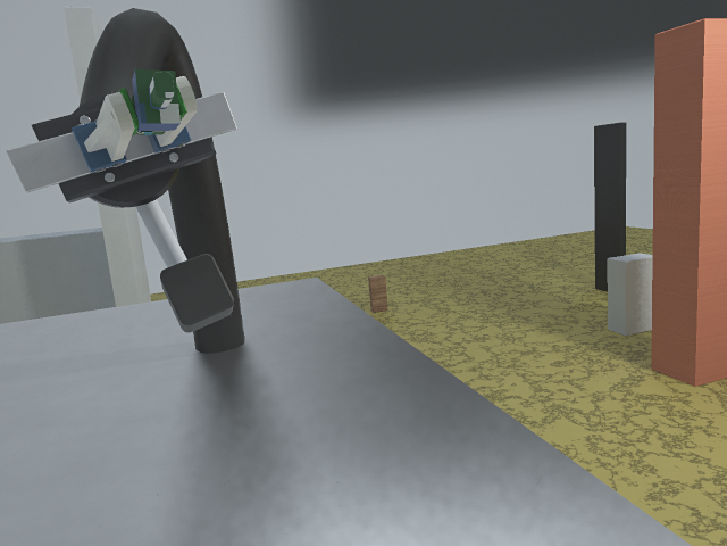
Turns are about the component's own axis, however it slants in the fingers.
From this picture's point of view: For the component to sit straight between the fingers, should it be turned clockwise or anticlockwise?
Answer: anticlockwise
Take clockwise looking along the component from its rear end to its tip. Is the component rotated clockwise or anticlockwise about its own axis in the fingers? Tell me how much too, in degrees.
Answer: anticlockwise, 16°
